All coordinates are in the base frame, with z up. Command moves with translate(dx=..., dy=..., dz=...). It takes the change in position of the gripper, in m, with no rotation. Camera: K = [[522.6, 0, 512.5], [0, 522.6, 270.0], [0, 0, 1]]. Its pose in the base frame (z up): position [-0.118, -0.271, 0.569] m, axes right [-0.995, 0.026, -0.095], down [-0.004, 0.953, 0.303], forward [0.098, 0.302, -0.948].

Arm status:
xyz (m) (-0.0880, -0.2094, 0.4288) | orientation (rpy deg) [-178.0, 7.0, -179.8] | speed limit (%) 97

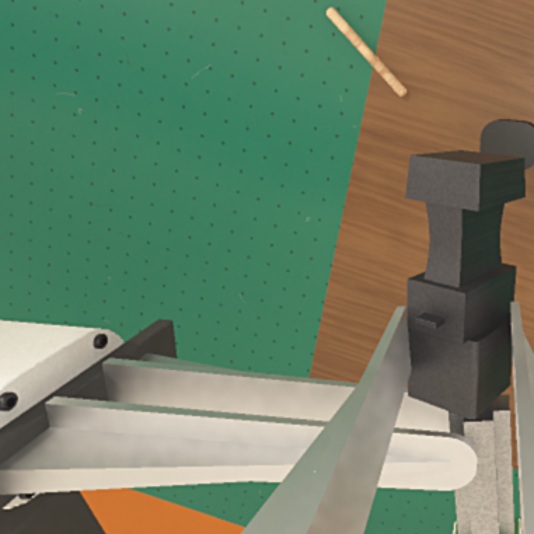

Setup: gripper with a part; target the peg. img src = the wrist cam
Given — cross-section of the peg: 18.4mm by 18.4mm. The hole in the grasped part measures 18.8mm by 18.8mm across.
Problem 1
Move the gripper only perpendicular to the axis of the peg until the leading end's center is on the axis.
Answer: translate(dx=-0.0055, dy=0.0000, dz=-0.0006)
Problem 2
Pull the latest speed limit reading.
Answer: 97%
